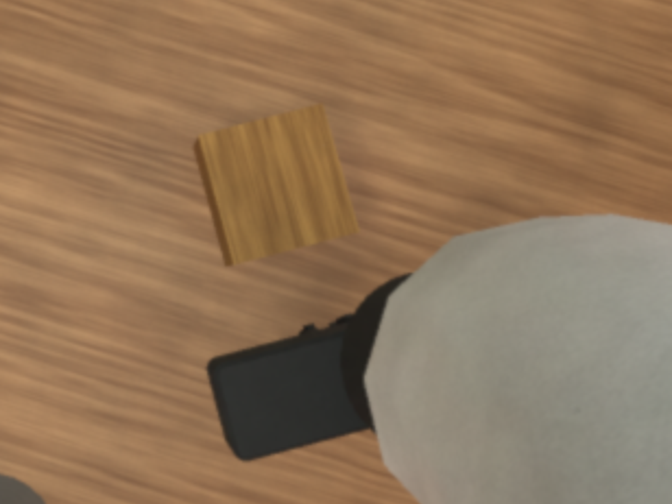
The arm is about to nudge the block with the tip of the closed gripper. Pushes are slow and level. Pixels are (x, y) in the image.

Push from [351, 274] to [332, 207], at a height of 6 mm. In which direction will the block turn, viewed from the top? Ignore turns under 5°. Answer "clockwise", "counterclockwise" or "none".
counterclockwise
